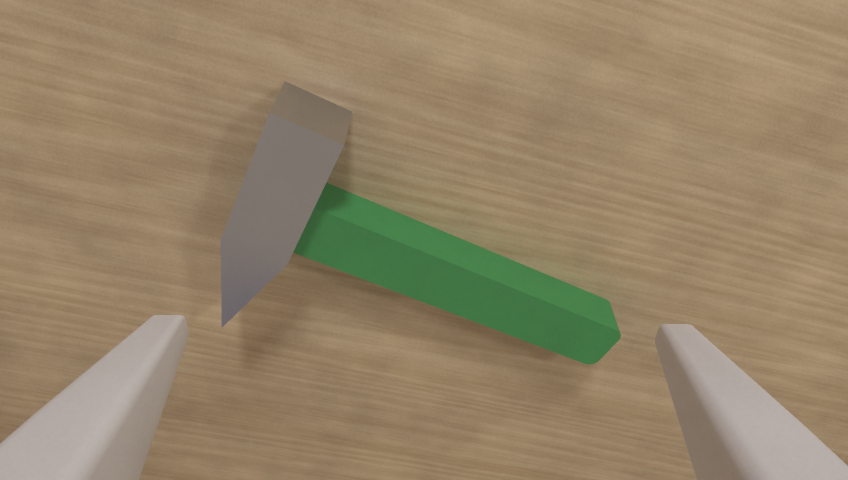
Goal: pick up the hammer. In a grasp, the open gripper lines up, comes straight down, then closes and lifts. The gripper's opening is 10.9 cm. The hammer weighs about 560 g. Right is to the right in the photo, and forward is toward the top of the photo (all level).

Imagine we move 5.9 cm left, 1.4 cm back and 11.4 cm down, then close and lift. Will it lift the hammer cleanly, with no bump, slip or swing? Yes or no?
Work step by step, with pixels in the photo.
Open fingertips: (137, 147) and (415, 152)
Their height above the table: 0.9 cm
Way in: clear.
The fingers overlap it by 1.9 cm from their tips.
Width at the pads: 3.2 cm
Once gripped, the pads press on it about 15° from head-on.
Weight: about 560 g
Center of mass: (293, 208), 2.4 cm horizontally from the middle of where it's gripped
That's more twist than the pads can resist.
Answer: No
